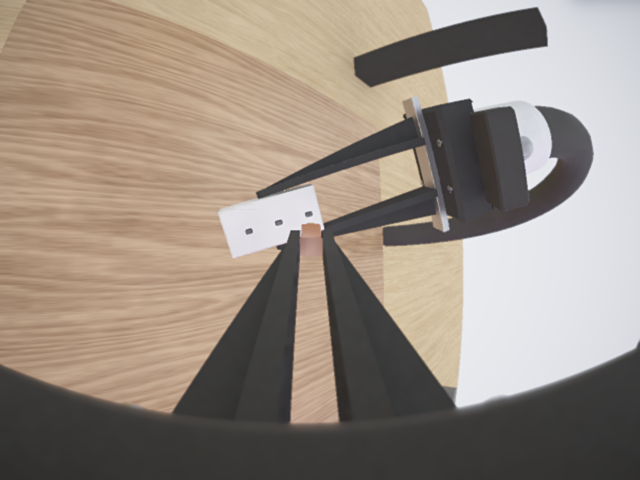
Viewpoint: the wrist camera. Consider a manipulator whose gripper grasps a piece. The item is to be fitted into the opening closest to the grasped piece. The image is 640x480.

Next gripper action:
Swing the piece's tail end 9.3° right and 2.2° up in the image, pivoting on its leading end. Turn it 13.2° counterclockwise, as seen from its tail end. Shift the piece 3.5 mm right and 1.1 mm up in the image. Then push it straight in.
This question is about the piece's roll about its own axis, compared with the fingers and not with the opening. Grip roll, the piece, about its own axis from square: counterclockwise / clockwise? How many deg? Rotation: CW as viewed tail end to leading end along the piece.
Hard to tell from this view: somewhere between 24.0° clockwise and 9.0° counterclockwise. I'd look again from closer, or from another side.
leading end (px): x=310, y=225
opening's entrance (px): x=308, y=214
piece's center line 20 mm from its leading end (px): x=310, y=235
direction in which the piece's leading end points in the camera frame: [-0.03, -0.30, 0.95]
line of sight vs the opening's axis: 13.7°
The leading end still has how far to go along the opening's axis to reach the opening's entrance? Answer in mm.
Hard to tell from nearly end-on: about 15 to 36 mm. A side view would settle it.
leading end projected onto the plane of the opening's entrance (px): x=303, y=216
